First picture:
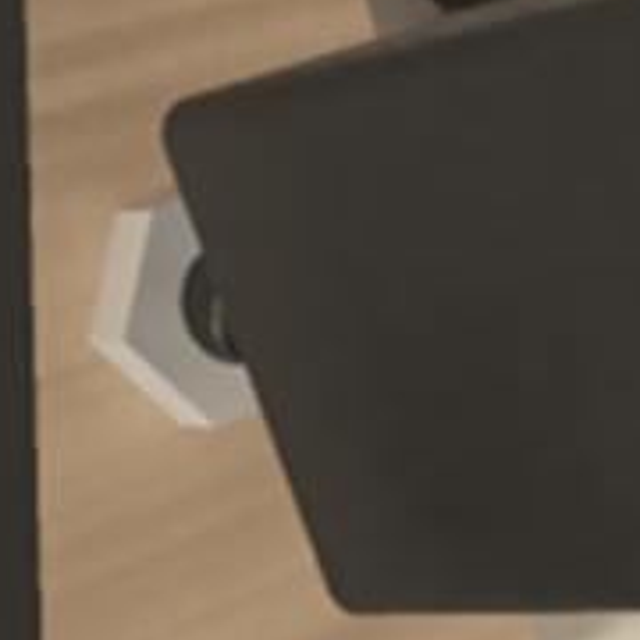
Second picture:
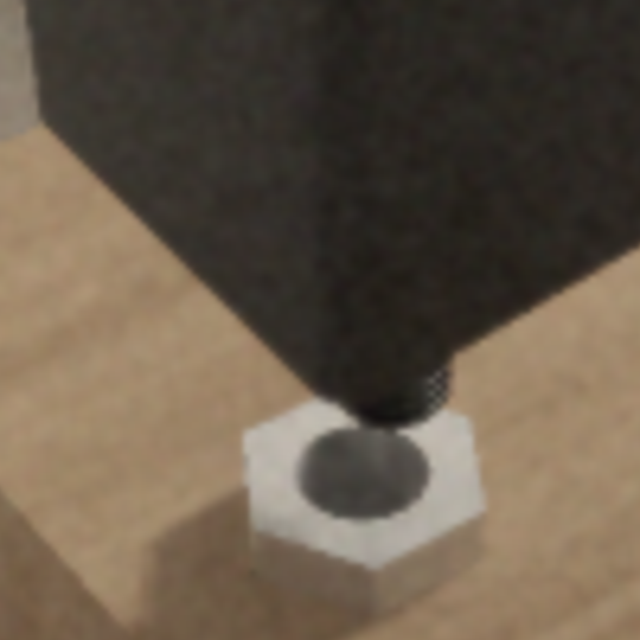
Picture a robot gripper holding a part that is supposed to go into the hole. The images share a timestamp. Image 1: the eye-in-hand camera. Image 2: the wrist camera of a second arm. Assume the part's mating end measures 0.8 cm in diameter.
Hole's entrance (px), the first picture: (243, 299)
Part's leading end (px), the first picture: (262, 312)
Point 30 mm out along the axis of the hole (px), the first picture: (513, 304)
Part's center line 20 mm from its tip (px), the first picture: (451, 284)
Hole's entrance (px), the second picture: (362, 472)
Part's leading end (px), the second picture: (390, 387)
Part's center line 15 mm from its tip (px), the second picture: (392, 214)
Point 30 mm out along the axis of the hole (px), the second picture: (360, 86)
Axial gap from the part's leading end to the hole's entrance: 0.61 cm
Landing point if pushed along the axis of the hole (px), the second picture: (390, 457)
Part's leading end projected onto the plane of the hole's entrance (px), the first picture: (212, 311)
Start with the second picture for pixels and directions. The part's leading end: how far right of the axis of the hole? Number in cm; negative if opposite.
+0.18
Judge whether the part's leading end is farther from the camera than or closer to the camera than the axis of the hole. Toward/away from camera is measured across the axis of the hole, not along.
Farther
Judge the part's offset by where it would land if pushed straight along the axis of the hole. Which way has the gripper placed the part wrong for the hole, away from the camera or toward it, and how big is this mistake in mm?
Away from the camera, 1.4 mm.
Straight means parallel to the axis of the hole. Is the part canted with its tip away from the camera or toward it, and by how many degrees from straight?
Tip away from the camera, 6°
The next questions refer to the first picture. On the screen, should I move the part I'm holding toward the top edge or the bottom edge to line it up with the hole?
top
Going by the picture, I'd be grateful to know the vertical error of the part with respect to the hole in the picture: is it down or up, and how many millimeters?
Down, 0.8 mm
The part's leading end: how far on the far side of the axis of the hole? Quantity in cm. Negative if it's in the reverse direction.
-0.21
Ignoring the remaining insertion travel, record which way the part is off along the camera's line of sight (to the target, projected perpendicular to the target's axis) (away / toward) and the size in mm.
Toward, 2.1 mm
